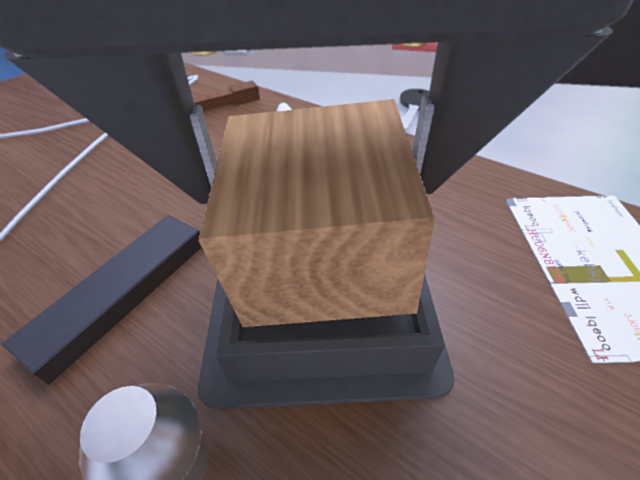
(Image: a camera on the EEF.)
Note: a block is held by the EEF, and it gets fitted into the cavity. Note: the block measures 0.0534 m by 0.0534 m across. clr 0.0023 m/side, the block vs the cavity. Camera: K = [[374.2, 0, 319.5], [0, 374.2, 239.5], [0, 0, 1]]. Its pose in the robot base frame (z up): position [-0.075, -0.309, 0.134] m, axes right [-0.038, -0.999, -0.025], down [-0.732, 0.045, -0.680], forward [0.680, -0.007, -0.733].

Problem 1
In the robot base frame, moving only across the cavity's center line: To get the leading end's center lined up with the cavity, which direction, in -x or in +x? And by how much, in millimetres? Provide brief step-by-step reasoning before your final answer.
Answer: Move right ≈ 0.0 mm, along [-0.03, -1.00, 0.00]
Move away from the camera ≈ 0.2 mm, along [1.00, -0.03, 0.00]
x: 0.0 × -0.03 + 0.2 × 1.0 = 0.2 mm
Answer: +x, 0.2 mm
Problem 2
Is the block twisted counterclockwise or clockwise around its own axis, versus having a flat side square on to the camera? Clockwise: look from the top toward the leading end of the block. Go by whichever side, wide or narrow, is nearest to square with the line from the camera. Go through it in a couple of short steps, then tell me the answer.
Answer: Across its leading end, its midline runs from [250, 260] to [400, 246]
Square to the camera, that would run from [250, 263] to [399, 243]
So it's rolled about 3° clockwise
Answer: Clockwise
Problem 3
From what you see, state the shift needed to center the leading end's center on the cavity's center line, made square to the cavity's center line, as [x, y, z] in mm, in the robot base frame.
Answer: [0.2, 0.0, 0.0]
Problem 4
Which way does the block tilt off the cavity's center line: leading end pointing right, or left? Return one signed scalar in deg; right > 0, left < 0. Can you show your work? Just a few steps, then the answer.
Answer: Leading end at [325, 253]
30 mm back along its center line: [316, 188]
If it were straight, that would be at [323, 187]
The difference has a component of 7.0 px left
At about 3.4 px/mm, that's 7.0 / 3.4 = 2.1 mm
Its top leans asin(2.1 / 30) = 4° that way, so its leading end points right
Answer: 4
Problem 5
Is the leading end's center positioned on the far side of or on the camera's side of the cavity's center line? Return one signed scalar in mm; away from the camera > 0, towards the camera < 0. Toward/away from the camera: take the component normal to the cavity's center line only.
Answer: -0.2
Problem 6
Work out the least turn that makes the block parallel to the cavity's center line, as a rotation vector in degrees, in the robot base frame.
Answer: [4, 1, 0]
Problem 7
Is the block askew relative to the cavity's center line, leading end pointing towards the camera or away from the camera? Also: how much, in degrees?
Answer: Away, 1°
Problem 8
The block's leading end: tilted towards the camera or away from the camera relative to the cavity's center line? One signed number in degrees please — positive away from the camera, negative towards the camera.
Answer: 1
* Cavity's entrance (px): [325, 262]
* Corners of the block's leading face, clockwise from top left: [256, 208], [388, 195], [416, 313], [243, 327]
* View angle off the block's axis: 40°
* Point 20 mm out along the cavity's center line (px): [324, 222]
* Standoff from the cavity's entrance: 5.0 mm
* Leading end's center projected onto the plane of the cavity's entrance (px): [325, 262]
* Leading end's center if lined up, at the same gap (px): [324, 253]
